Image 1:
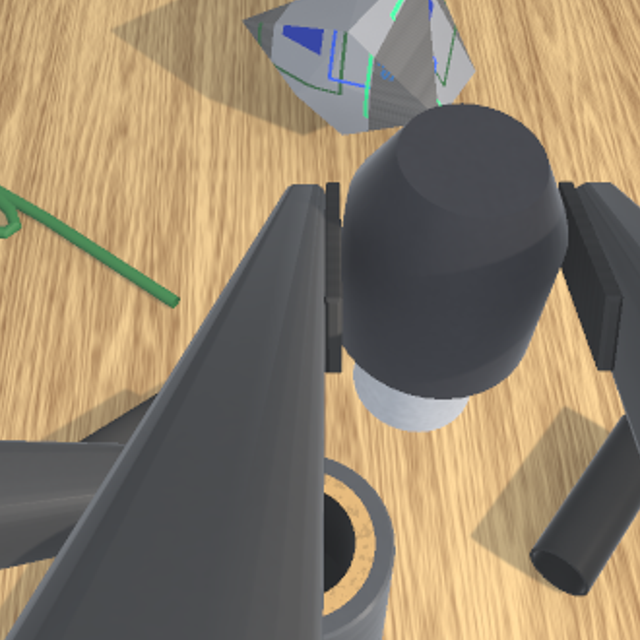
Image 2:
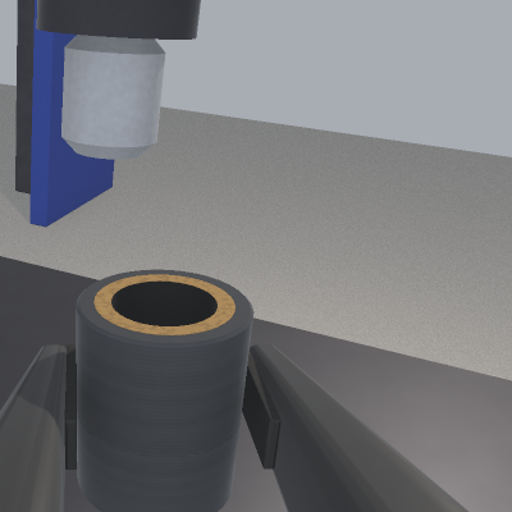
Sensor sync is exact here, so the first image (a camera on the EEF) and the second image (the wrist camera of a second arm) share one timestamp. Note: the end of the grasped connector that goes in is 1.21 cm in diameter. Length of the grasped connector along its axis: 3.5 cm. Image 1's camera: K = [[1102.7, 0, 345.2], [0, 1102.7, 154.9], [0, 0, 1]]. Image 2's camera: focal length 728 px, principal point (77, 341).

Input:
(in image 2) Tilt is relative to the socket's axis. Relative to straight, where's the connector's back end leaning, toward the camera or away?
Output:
It's leaning away from the camera.
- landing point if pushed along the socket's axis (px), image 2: (106, 260)
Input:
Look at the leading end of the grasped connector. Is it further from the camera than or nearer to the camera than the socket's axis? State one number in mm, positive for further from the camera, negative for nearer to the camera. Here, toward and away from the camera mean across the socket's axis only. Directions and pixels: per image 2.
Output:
12.8
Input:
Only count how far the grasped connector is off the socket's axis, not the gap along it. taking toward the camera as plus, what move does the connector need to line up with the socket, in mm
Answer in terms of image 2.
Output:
+12.8 mm
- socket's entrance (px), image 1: (295, 541)
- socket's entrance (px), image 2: (164, 302)
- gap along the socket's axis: 14.8 mm
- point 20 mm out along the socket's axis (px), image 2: (173, 134)
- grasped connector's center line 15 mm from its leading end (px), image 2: (116, 24)
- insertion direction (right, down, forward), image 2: [0.01, 0.88, 0.48]
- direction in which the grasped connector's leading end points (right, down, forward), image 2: [-0.05, 0.90, 0.43]
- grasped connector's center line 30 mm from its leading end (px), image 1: (461, 199)
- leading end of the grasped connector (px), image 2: (108, 152)
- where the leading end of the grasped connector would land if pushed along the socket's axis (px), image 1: (398, 461)
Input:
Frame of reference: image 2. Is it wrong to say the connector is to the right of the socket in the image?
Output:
Yes
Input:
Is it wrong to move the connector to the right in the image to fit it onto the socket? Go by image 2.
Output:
No
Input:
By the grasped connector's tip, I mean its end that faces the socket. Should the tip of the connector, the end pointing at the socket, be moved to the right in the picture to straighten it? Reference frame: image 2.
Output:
Yes
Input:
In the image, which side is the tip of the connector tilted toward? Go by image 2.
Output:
Left
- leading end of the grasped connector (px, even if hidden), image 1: (409, 387)
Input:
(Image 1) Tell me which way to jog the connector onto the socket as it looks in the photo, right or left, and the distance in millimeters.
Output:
Left, 10.5 millimeters
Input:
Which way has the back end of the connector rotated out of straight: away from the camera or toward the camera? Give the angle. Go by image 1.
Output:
Toward the camera, 2°
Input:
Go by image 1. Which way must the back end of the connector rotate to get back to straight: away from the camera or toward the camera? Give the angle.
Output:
Away from the camera, 2°
